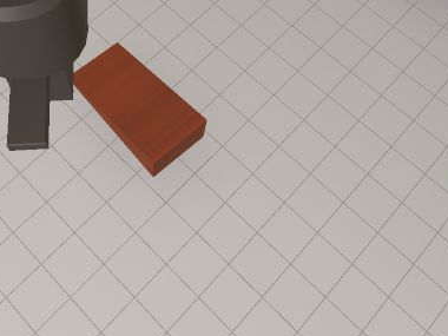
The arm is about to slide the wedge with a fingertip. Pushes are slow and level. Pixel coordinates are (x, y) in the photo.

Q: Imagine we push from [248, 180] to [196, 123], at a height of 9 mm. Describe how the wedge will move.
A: It slides, and turns counterclockwise by about 15° (seen from above).
